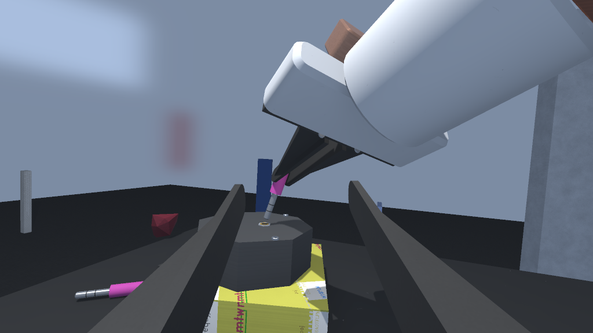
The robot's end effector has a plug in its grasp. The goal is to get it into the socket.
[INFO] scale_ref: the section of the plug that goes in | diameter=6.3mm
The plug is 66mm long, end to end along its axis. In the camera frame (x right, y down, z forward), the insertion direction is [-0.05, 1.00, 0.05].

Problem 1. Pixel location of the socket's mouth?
(264, 223)

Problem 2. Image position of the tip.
(266, 218)

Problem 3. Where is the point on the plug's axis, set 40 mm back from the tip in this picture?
(278, 184)

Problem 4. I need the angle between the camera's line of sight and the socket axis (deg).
75.1 deg

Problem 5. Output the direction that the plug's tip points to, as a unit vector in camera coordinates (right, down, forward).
[-0.34, 0.94, 0.05]

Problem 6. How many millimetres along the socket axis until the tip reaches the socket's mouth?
6.0 mm

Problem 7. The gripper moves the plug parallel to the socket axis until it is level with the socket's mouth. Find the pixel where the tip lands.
(265, 224)

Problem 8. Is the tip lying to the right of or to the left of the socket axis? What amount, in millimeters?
right, 1.6 mm

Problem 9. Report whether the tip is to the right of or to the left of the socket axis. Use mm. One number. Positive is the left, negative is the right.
-1.6

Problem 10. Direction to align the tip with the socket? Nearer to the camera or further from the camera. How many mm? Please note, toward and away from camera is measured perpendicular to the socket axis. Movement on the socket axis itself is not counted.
Hard to tell from this view: probably between 13.0 mm nearer and 5.0 mm further. I'd look again from closer, or from another side.
